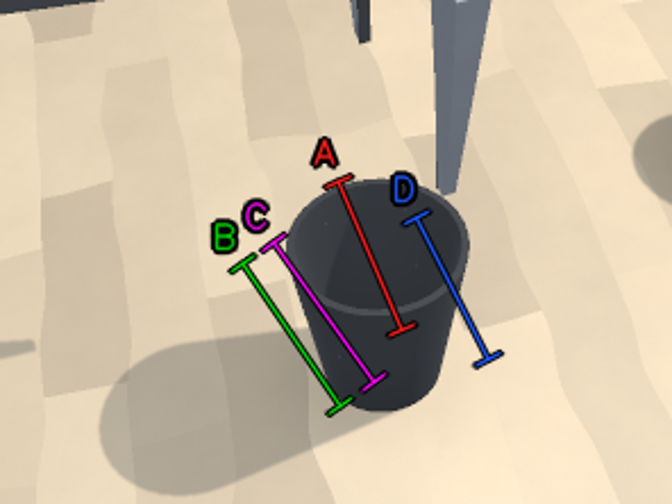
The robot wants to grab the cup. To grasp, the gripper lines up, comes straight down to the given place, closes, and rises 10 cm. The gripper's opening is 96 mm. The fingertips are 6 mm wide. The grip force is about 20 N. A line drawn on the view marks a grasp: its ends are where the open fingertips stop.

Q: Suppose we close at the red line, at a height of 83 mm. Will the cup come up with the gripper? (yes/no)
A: yes
